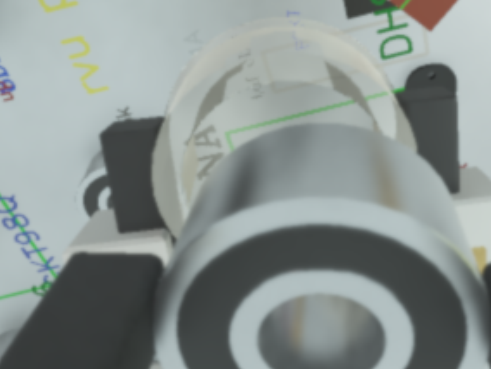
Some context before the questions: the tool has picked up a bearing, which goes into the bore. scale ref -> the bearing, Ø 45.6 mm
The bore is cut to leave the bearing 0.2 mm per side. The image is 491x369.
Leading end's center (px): (323, 243)
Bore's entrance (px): (288, 179)
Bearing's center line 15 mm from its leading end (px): (321, 312)
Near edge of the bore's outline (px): (275, 82)
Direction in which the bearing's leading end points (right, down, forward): [0.02, -0.40, 0.92]
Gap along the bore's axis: 27.7 mm
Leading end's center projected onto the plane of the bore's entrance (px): (310, 163)
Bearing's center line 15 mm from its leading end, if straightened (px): (334, 310)
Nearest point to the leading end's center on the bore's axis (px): (294, 263)

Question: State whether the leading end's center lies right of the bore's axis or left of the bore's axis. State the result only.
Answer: Right

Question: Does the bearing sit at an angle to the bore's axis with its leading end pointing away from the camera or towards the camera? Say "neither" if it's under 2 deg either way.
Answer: neither

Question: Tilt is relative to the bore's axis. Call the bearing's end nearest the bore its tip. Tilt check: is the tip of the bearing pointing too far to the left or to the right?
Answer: right

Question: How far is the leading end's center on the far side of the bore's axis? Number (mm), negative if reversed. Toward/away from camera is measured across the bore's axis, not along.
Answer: -3.4
